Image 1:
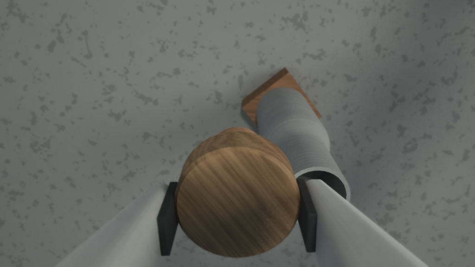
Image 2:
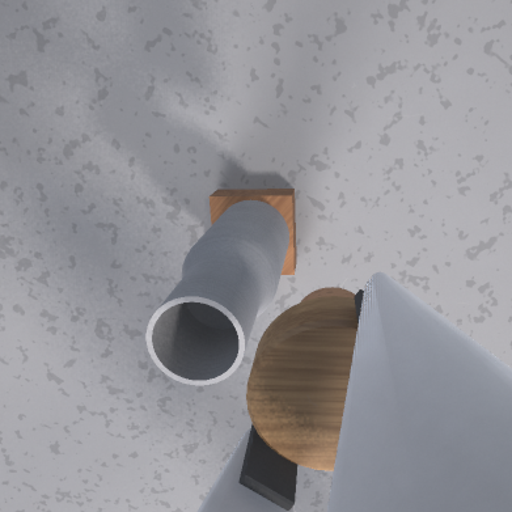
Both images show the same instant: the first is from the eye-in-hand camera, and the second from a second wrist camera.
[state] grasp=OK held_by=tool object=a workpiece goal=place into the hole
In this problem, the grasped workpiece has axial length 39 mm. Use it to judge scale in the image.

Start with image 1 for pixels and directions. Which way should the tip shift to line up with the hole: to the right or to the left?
Right
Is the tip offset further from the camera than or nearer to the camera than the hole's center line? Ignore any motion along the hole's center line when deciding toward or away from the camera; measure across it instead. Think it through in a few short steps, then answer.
Image 1: tip at [237, 153], hole at [315, 198]
Image 2: tip at [331, 323], hole at [195, 342]
Let g be the gap along the axis, d the offset away from image 1's camera, and s the offset to the right in image 1
s ≈ -26.6 mm
In image 1 it looks -25.4 mm out along the axis: 0.53 g + 0.84 d + 0.13 s = -25.4
In image 2 it looks 29.8 mm across the axis (right is positive): -1.0 d + 0.1 s = 29.8
Solving: g = 10.0 mm, d = -32.5 mm
Answer: Nearer
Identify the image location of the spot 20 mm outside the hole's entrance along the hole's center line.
[326, 224]
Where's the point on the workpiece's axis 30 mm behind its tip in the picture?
[237, 191]
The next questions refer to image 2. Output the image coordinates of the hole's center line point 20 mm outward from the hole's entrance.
[177, 376]
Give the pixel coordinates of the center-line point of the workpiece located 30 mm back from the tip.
[333, 379]
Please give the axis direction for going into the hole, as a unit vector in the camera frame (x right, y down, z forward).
[0.00, -0.34, 0.94]
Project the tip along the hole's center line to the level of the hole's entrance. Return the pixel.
[331, 308]
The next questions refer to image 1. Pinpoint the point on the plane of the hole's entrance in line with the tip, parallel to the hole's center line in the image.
[237, 143]
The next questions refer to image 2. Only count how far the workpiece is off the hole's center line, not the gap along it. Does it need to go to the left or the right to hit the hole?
left
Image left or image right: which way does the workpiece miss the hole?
Image right
